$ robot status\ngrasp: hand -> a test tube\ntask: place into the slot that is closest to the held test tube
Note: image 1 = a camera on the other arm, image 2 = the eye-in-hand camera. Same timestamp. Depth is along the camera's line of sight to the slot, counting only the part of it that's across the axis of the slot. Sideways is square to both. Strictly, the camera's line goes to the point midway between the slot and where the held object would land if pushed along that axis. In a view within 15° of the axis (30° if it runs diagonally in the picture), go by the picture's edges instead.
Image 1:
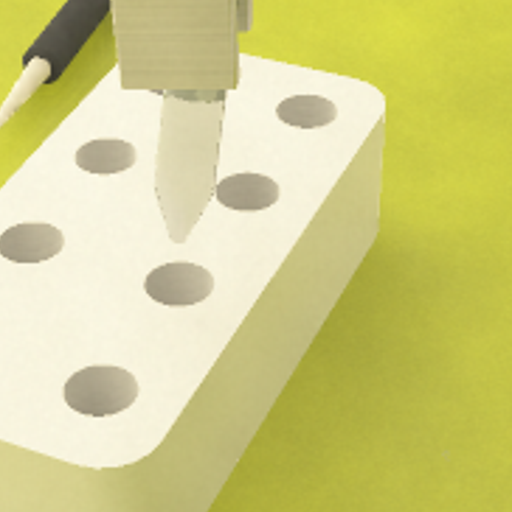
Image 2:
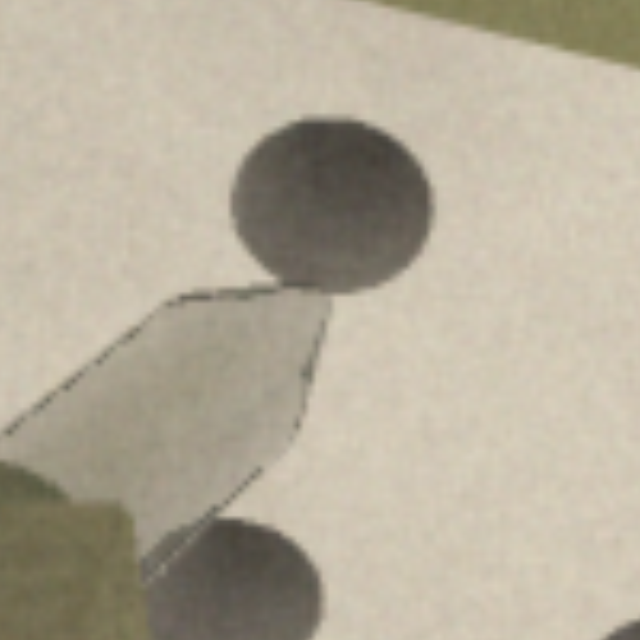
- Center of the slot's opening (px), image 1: (179, 283)
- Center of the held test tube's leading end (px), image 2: (312, 301)

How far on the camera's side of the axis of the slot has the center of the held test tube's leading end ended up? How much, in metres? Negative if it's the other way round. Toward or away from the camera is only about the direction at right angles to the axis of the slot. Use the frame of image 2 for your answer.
0.000
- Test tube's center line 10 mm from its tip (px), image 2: (205, 393)

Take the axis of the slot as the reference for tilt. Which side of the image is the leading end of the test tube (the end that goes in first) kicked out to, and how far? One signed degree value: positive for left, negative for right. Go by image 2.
-19.5°

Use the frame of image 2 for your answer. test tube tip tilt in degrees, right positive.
19.5
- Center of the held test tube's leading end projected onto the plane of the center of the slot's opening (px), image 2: (348, 205)
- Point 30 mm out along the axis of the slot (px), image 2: (197, 551)

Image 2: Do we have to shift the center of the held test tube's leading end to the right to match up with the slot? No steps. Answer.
No
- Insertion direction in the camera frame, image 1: [0.03, 0.79, 0.61]
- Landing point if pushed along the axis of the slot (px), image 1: (179, 287)
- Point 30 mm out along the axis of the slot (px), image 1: (174, 135)
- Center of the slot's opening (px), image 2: (332, 206)
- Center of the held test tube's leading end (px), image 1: (177, 240)
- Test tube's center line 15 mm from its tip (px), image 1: (187, 152)
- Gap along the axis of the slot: 0.010 m

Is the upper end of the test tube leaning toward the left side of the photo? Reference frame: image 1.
No

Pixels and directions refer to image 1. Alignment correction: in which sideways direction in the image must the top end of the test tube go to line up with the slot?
Left
